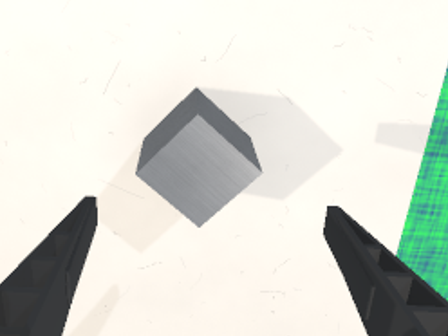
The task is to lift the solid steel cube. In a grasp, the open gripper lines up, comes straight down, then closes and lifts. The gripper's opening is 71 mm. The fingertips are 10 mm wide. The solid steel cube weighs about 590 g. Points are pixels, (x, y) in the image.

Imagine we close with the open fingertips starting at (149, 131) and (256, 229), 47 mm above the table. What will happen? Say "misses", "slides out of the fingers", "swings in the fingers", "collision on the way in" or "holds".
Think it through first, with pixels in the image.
Way in: clear.
Between the pads: nothing. They close 4 mm short of it.
Answer: misses
